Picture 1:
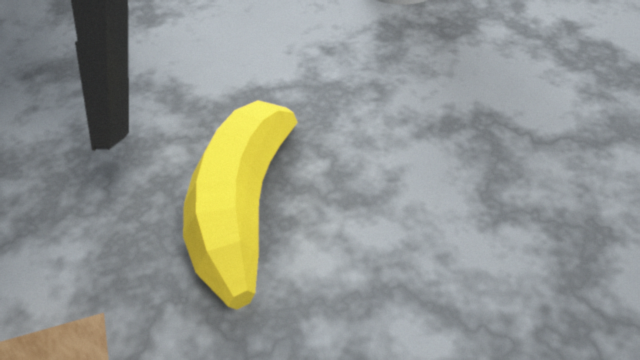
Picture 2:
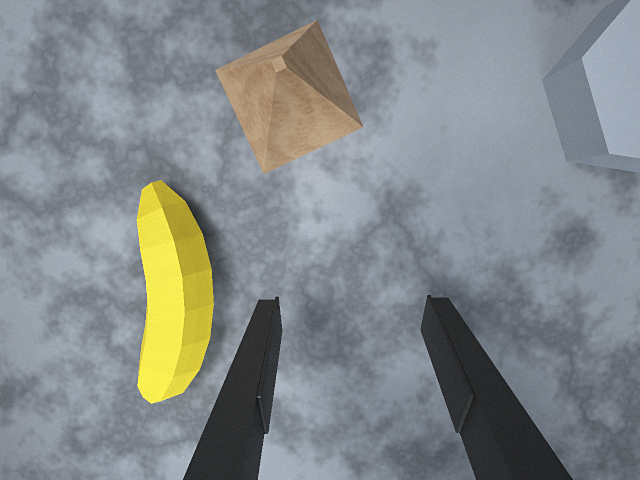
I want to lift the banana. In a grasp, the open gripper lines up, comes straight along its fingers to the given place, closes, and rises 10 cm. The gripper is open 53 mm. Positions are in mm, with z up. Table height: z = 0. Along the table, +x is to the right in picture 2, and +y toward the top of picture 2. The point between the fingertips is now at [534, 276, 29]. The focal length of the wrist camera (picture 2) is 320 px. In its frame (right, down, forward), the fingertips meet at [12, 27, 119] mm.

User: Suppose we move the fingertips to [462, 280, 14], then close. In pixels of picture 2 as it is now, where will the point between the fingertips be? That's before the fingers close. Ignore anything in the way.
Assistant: [176, 292]

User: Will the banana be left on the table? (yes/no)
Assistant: no

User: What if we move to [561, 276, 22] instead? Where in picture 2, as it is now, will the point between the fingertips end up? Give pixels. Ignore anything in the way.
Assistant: [418, 307]

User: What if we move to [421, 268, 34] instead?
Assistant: [40, 337]
